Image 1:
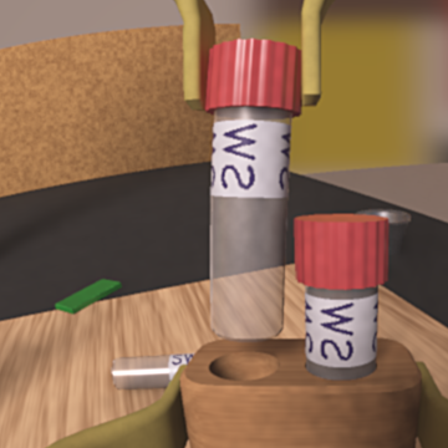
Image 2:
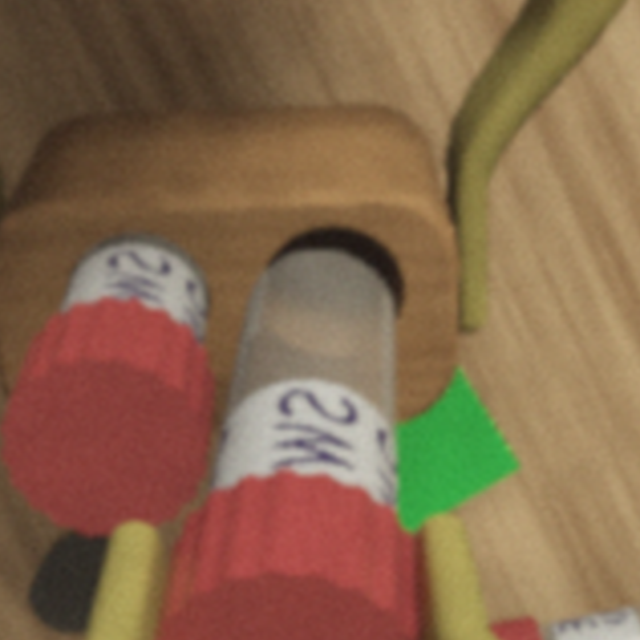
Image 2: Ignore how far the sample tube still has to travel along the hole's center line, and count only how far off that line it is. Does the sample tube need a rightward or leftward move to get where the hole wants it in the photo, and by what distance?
Rightward, 1.5 mm

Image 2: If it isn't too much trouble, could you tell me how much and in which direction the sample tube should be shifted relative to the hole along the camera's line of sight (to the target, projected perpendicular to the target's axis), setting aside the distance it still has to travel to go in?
1.7 mm away from the camera

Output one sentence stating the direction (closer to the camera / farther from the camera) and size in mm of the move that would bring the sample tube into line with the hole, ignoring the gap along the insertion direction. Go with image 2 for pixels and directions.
Move it 1.7 mm farther from the camera.

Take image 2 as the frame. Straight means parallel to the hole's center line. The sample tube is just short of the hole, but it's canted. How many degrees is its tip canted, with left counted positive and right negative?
-3°

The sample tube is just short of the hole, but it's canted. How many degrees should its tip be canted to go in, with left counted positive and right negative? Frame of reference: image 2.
+3°

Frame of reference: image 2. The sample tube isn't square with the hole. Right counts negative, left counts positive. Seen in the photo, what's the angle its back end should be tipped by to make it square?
-3°
